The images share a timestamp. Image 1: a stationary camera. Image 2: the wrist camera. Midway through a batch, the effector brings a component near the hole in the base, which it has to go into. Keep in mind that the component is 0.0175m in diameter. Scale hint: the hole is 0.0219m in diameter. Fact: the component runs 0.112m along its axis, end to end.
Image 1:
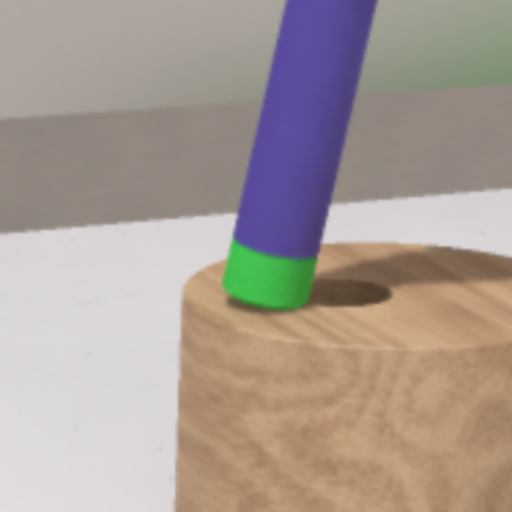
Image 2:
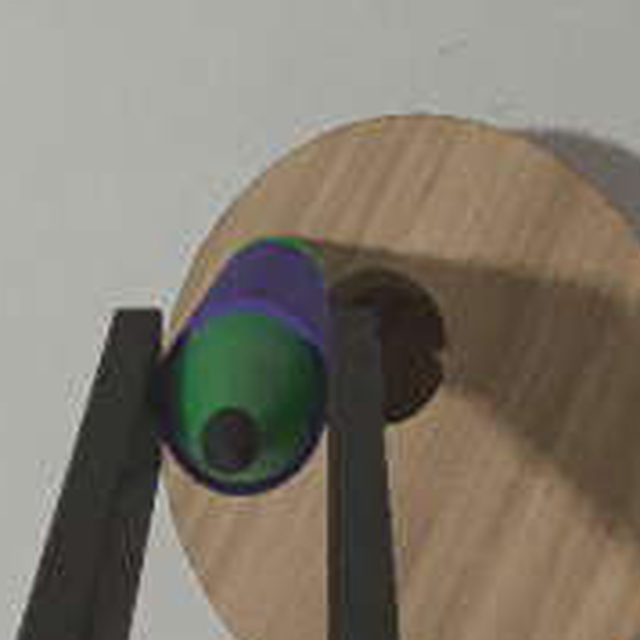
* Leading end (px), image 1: (264, 296)
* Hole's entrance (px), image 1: (339, 292)
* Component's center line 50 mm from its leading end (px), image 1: (318, 57)
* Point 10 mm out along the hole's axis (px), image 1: (341, 245)
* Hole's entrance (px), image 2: (377, 345)
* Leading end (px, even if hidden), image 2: (272, 295)
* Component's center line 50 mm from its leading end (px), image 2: (258, 343)
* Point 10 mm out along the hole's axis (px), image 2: (375, 342)
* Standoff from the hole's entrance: 1.6 mm
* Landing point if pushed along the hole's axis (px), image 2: (273, 295)
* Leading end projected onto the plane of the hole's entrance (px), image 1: (263, 303)
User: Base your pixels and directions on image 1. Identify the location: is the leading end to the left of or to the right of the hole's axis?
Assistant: Left
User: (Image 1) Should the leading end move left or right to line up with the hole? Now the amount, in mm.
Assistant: Right, 15.1 mm
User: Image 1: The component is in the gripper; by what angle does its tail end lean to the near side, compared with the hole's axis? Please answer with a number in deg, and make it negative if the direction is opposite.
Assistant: +2
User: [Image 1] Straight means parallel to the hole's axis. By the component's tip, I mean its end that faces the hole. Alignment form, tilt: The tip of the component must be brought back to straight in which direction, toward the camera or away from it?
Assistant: The tip must be brought back 2° toward the camera.
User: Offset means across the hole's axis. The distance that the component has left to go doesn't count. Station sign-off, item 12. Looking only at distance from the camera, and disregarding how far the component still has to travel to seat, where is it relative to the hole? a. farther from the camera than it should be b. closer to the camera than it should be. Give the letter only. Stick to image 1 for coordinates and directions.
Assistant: b
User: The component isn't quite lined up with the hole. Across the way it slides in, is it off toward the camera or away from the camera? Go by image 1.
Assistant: toward
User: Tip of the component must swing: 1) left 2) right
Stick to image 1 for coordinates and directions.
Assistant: 2
